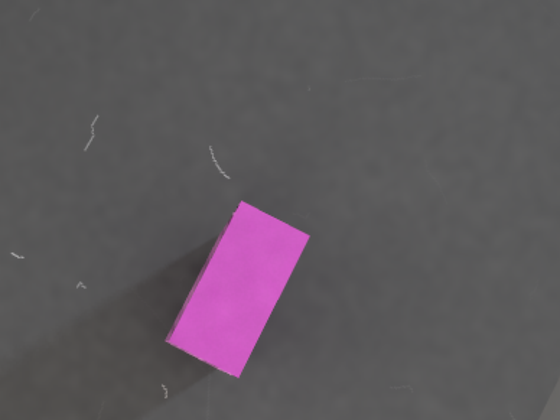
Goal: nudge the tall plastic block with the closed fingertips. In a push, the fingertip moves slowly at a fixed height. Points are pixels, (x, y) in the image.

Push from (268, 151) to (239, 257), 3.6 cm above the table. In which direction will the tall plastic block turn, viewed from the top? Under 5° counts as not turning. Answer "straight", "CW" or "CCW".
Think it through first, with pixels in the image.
In the image, it goes mostly down.
The center of mass is at (228, 295).
The push's line passes through the center of mass.
Pushing down, through the center of mass, slides it with almost no turn.
Answer: straight
